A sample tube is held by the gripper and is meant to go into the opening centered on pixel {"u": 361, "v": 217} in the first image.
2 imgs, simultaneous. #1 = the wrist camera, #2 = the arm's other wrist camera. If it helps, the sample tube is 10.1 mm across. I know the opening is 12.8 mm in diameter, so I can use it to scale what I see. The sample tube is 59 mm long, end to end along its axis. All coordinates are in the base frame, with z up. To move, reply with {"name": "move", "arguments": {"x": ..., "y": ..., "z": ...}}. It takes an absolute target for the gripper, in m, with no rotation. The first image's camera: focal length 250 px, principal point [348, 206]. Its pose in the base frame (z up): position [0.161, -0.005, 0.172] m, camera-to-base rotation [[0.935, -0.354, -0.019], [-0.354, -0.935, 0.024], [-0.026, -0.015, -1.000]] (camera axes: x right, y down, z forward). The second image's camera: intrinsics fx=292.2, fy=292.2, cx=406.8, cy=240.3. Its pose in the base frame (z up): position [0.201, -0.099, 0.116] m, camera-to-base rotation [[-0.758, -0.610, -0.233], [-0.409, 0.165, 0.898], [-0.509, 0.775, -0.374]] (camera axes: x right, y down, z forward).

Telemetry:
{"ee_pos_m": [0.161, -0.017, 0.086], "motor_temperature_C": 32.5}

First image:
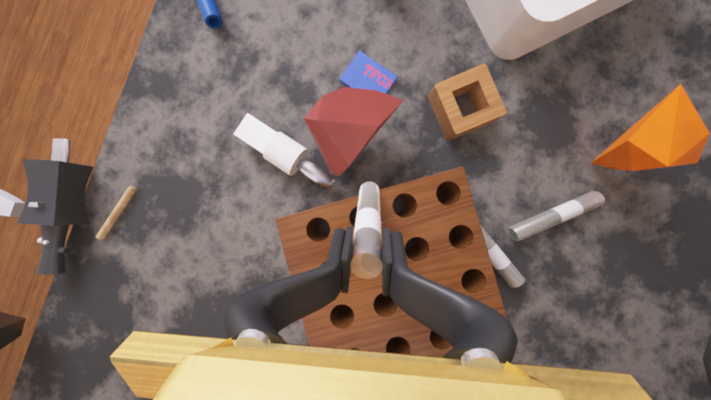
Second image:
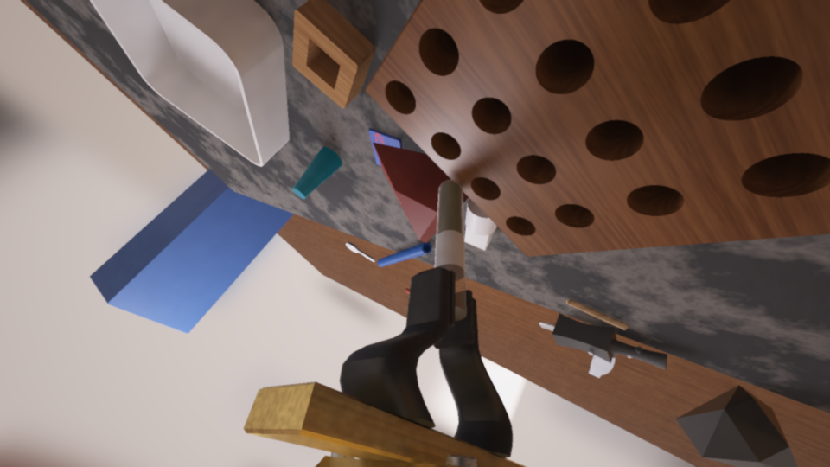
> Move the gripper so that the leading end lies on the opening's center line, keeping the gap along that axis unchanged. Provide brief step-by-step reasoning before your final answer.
Now at [0.161, -0.017, 0.086]
Move by [-0.009, -0.012, 0.000]
x: 0.161 - 0.009 = 0.152
y: -0.017 - 0.012 = -0.029
z: 0.086 + 0.000 = 0.086
Answer: {"name": "move", "arguments": {"x": 0.152, "y": -0.029, "z": 0.086}}
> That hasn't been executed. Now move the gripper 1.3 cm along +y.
{"name": "move", "arguments": {"x": 0.161, "y": -0.004, "z": 0.086}}
